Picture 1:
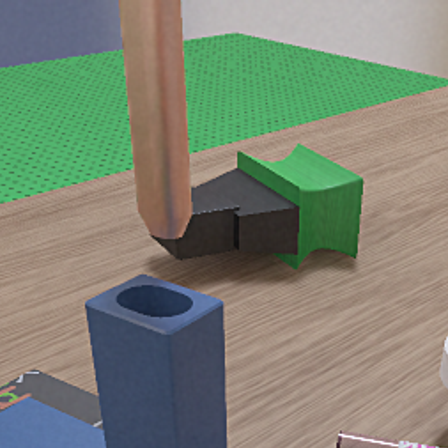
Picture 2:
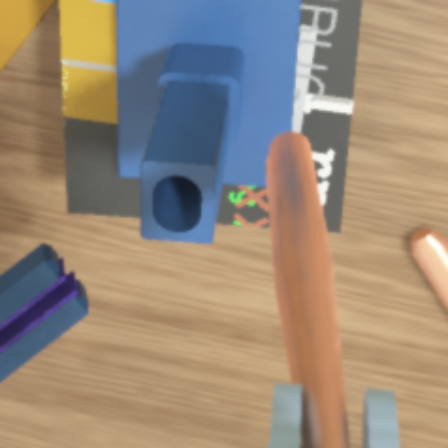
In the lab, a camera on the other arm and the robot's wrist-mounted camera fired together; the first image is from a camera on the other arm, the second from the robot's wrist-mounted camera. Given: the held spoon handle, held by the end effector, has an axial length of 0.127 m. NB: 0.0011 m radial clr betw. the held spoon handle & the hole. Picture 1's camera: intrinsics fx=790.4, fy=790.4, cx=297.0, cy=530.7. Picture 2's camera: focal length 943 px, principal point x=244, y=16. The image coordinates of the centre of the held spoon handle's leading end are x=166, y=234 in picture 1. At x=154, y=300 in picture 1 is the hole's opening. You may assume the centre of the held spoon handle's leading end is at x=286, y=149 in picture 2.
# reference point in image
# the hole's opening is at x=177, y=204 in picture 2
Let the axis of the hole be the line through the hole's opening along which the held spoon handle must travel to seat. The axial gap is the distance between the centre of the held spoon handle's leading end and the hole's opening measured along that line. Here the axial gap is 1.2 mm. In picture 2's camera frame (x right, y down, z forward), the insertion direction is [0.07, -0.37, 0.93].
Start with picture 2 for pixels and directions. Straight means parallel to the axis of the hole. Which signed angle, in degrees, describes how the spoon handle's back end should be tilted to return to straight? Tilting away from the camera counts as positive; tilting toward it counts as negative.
+5°
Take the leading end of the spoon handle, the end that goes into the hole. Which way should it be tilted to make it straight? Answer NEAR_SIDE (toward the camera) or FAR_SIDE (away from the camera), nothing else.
NEAR_SIDE
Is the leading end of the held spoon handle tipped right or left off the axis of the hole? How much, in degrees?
4 degrees left
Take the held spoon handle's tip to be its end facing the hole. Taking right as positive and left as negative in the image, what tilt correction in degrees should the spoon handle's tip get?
4°
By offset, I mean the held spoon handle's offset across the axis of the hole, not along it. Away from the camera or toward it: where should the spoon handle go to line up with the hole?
Away from it
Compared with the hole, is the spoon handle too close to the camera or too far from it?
Too close
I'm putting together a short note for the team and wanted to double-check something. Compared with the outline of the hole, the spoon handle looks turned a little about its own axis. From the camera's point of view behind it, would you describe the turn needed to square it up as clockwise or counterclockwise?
Counterclockwise
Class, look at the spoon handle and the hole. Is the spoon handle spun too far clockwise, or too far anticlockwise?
clockwise
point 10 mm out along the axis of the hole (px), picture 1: x=149, y=239
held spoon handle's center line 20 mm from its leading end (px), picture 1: x=157, y=113
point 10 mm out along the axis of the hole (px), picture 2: x=169, y=234
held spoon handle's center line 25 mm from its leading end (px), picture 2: x=295, y=217
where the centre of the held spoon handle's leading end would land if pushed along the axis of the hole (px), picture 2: x=286, y=145
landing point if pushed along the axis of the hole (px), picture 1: x=166, y=241
